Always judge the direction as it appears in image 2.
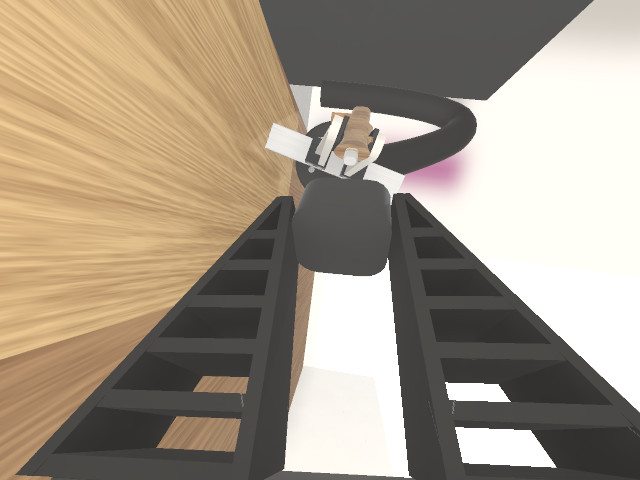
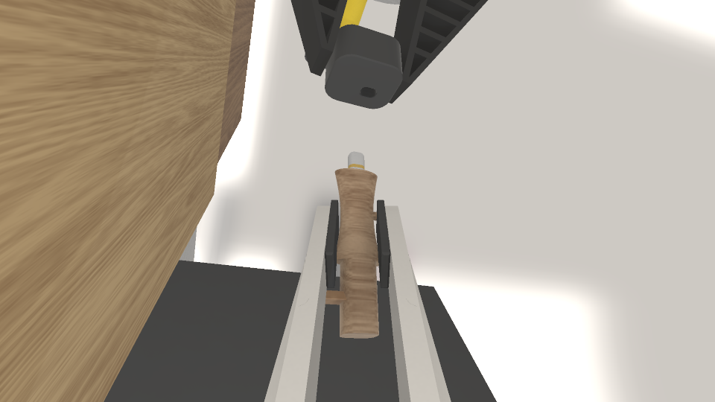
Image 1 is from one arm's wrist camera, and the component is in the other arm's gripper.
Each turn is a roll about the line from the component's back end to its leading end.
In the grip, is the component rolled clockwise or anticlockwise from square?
Clockwise
